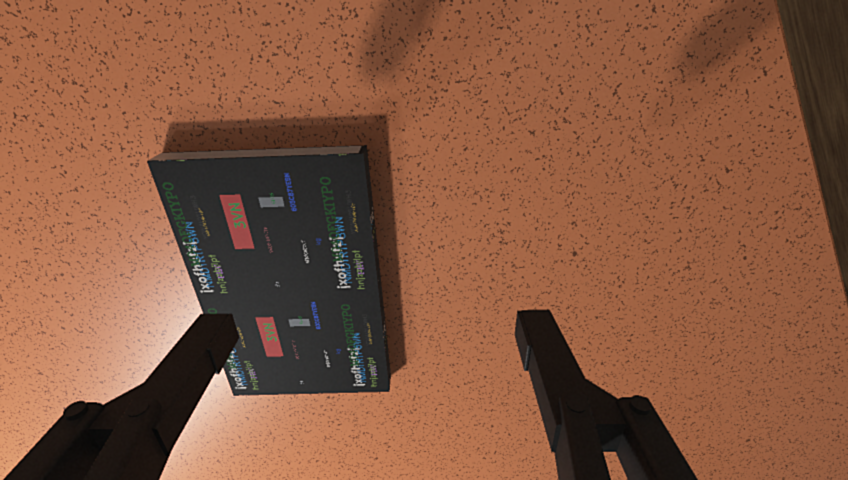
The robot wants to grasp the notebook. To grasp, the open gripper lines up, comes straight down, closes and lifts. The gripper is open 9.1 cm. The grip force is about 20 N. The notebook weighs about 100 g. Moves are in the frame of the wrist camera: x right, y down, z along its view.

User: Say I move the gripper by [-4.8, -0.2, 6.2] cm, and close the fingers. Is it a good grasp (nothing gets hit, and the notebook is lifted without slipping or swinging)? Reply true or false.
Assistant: true

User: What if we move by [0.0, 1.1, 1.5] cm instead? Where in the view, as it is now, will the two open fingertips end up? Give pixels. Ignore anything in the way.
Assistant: [254, 346] and [506, 344]

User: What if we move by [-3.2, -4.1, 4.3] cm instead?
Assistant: [206, 210] and [419, 207]
